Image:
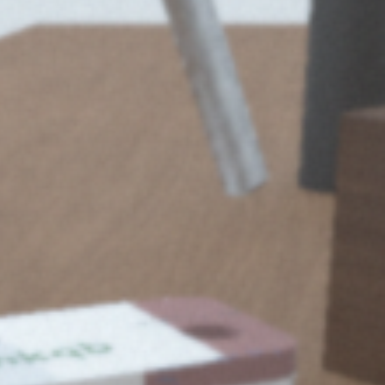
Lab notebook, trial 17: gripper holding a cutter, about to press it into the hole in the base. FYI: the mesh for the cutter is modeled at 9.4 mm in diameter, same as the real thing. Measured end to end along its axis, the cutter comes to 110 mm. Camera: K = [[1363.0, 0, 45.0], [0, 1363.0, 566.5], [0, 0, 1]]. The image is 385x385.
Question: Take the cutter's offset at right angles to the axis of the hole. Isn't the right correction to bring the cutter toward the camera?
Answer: Yes

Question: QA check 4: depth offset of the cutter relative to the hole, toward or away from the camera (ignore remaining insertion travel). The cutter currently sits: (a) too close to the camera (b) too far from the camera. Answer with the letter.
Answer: b

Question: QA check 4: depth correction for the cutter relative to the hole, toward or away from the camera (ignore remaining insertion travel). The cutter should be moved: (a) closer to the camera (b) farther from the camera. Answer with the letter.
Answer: a

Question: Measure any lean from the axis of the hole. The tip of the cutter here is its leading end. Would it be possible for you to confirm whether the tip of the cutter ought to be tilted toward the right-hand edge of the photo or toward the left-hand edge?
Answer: It ought to be tilted toward the left-hand edge.

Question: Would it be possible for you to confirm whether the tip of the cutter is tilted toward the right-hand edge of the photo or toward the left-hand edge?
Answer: It is tilted toward the right-hand edge.

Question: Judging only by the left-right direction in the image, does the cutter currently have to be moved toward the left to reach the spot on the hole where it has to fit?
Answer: Yes

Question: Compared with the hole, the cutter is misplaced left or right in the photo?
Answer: Right

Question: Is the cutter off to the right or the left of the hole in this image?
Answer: The right
